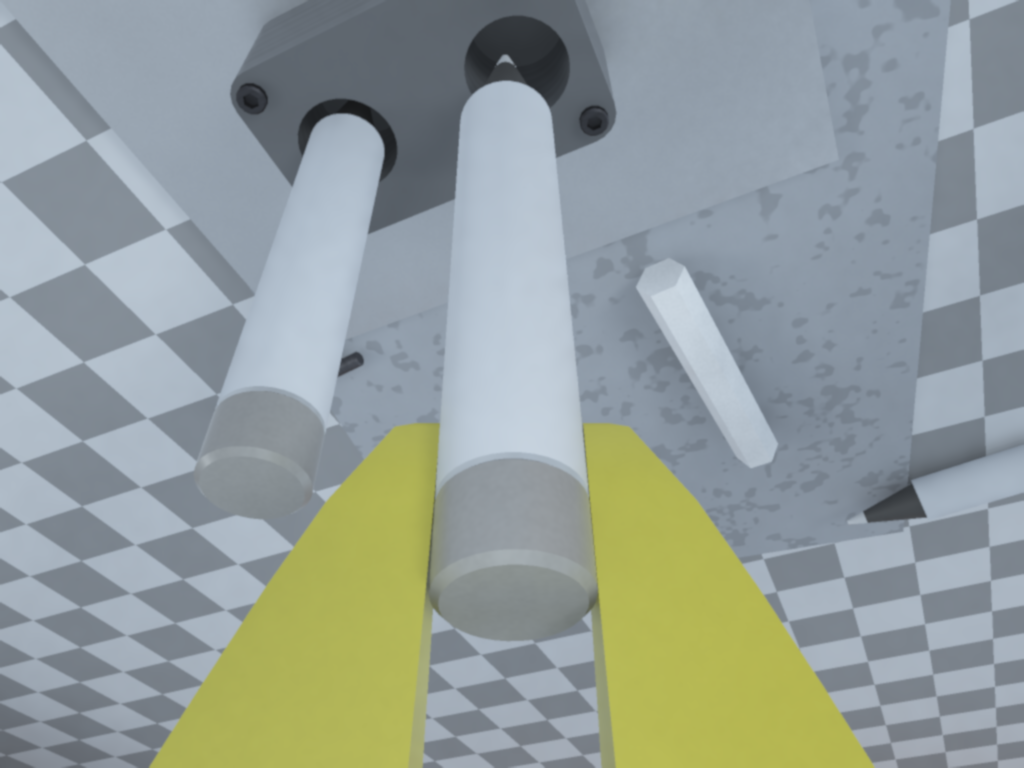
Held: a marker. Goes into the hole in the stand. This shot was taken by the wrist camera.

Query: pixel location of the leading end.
(505, 58)

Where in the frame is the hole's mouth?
(517, 69)

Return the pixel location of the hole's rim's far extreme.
(517, 119)

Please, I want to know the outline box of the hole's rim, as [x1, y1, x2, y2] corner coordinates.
[464, 15, 570, 119]

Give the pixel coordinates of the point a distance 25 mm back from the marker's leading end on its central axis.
(506, 115)

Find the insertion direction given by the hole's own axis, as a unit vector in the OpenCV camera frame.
[0.00, -0.71, 0.70]

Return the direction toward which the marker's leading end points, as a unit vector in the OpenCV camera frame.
[-0.01, -0.71, 0.70]

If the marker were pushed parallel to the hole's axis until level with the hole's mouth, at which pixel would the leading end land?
(505, 52)

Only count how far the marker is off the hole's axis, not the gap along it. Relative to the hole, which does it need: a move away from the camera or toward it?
away

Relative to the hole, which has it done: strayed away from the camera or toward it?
toward

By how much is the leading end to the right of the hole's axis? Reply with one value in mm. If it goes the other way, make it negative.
-2.5

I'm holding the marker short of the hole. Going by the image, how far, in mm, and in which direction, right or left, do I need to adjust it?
2.5 mm, right

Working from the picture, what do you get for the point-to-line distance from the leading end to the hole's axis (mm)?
4.6
